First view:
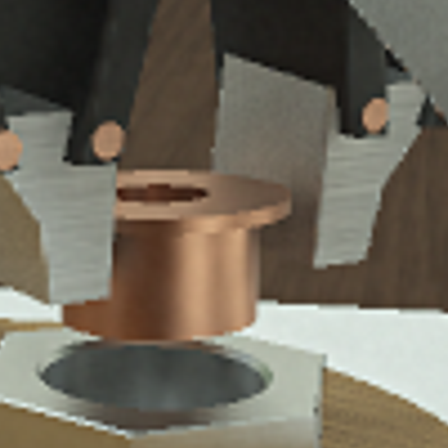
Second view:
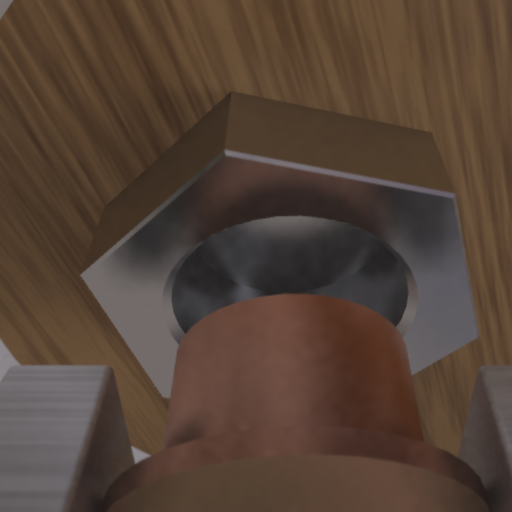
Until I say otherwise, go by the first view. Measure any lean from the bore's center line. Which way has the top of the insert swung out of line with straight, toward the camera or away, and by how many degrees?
Away from the camera, 4°
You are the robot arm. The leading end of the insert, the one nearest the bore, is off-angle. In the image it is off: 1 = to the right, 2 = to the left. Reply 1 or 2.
1
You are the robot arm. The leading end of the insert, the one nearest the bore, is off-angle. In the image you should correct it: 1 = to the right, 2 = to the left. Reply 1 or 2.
2
